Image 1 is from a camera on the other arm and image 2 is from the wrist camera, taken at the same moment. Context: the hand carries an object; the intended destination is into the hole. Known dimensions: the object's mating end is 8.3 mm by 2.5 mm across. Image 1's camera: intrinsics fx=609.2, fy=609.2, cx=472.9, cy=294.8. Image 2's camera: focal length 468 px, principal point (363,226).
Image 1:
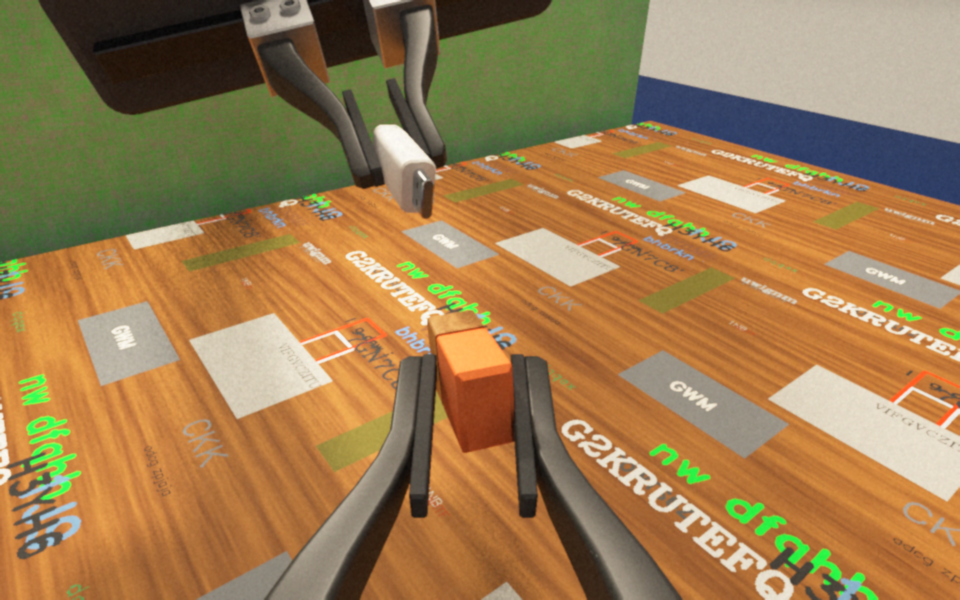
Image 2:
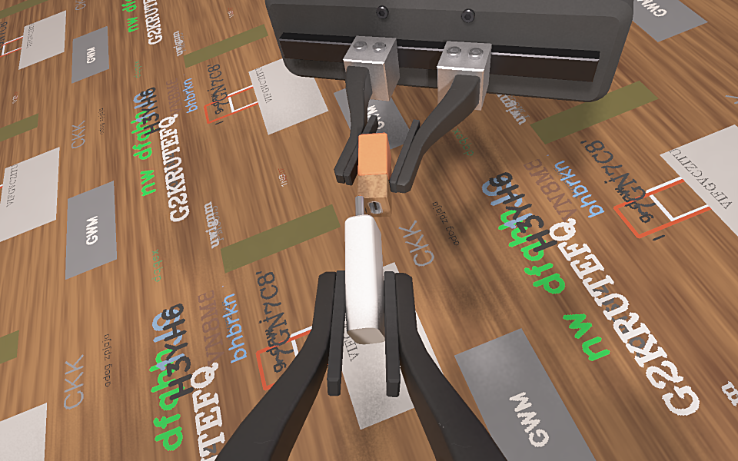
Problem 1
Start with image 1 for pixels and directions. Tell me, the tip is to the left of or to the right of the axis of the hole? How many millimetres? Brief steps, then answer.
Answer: Tip at (427,199), hole at (453,348)
Gap along the axis ≈ 11.1 mm
Pushed straight in, it lands at (439,212)
Its miss has a component of 11.8 px left
Scale that way ≈ 5.2 px/mm
Offset = 11.8 / 5.2 = 2.3 mm
Answer: Left, 2.3 mm
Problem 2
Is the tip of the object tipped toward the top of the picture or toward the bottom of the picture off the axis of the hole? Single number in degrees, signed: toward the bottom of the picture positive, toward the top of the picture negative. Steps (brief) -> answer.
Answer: Tip at (427,199)
30 mm back along its center line: (392,154)
If it were straight, that would be at (403,173)
The difference has a component of 20.0 px toward the top of the picture
At about 4.24 px/mm, that's 20.0 / 4.24 = 4.7 mm
Its tail end leans asin(4.7 / 30) = 9° that way, so its tip points toward the bottom of the picture
Answer: 9
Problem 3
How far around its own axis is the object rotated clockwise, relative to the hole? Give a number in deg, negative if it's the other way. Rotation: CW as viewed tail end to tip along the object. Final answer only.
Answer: -7
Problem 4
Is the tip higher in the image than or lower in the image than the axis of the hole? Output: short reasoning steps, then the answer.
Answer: Tip at (427,199), hole at (453,348)
Gap along the axis ≈ 11.1 mm
Pushed straight in, it lands at (439,212)
Its miss has a component of 136.3 px toward the top of the picture
Scale that way ≈ 4.98 px/mm
Offset = 136.3 / 4.98 = 27.4 mm
Answer: Higher
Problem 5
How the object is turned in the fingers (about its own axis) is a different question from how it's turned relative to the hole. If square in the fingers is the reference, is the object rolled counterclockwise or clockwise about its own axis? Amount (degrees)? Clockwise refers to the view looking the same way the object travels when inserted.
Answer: Counterclockwise, 16°
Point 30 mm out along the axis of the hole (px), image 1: (424,295)
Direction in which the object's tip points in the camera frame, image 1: [0.33, 0.48, -0.81]
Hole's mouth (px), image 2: (375,207)
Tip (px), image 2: (362,203)
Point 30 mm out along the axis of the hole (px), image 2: (374,299)
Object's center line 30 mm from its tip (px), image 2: (366,312)
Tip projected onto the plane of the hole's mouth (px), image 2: (363,166)
